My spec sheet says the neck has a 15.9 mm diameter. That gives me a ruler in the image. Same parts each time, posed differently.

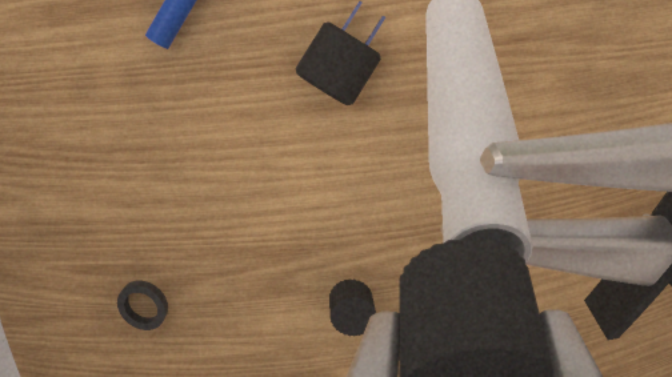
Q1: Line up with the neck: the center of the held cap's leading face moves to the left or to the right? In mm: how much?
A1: right, 4.7 mm
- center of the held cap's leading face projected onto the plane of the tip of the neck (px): [462, 256]

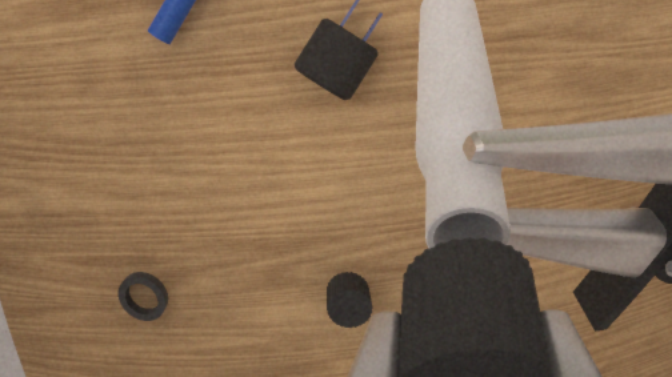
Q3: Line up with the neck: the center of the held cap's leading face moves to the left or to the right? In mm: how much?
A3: right, 0.7 mm
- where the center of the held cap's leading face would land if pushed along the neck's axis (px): [464, 238]

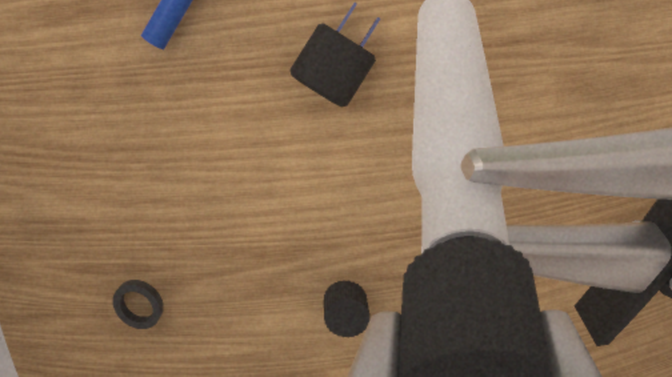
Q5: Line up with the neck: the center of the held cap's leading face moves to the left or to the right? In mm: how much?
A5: 0.0 mm
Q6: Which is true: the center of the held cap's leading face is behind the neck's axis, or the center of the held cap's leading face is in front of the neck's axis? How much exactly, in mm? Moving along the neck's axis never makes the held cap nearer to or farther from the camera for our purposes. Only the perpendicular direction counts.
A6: 0.0 mm
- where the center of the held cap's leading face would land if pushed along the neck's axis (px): [466, 261]

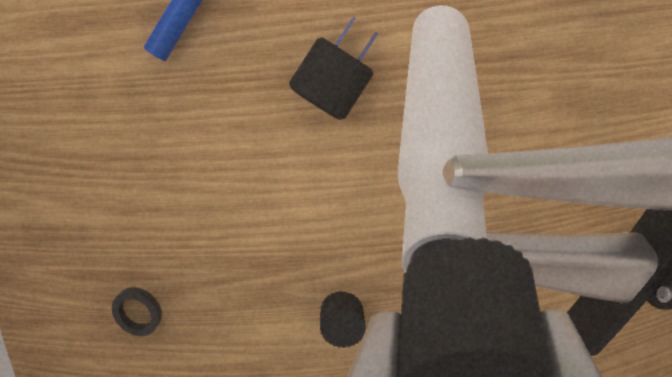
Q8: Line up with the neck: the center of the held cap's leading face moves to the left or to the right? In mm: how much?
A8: left, 3.8 mm
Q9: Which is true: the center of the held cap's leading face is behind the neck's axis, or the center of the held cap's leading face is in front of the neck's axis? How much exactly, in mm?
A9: in front, 2.1 mm
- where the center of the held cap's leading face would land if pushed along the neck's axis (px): [466, 255]

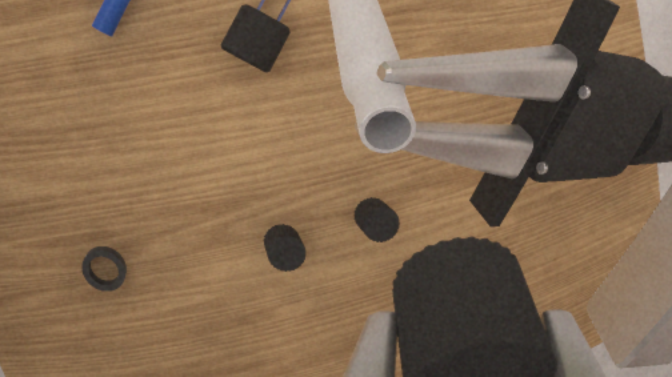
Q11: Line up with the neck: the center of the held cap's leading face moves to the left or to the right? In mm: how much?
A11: left, 4.1 mm
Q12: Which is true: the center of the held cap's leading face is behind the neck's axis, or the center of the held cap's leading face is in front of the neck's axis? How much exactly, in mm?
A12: in front, 11.6 mm
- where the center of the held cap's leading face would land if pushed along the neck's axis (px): [392, 92]

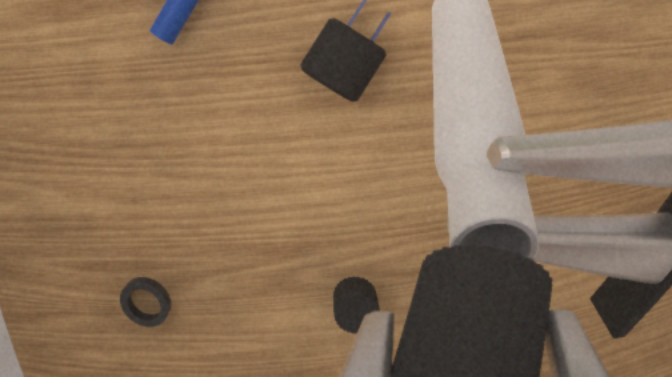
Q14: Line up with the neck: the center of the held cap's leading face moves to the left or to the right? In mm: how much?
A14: right, 2.0 mm
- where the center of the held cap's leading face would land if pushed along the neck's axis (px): [483, 250]

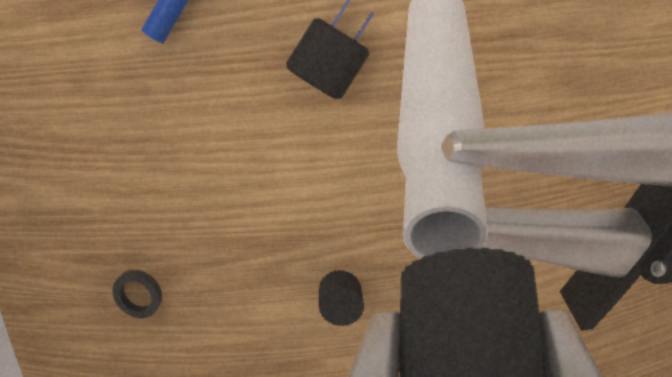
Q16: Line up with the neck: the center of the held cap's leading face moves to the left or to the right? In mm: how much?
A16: left, 3.5 mm
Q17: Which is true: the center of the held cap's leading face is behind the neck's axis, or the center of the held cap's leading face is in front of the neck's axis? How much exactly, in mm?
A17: in front, 2.6 mm
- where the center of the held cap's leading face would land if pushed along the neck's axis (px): [463, 225]

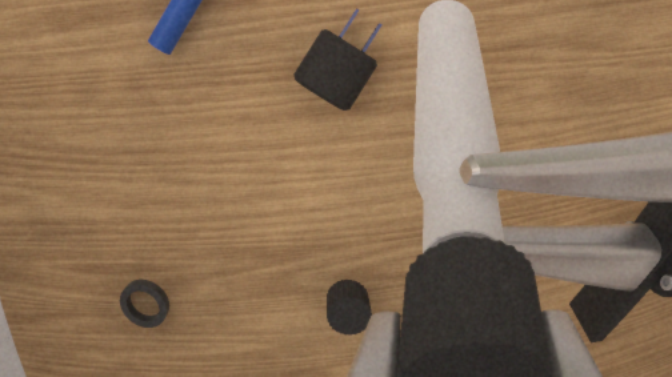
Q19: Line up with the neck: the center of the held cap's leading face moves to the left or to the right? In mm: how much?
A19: left, 0.7 mm
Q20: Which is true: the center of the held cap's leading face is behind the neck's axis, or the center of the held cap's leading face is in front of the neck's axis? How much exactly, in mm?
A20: in front, 4.7 mm
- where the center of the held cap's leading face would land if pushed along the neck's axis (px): [467, 242]
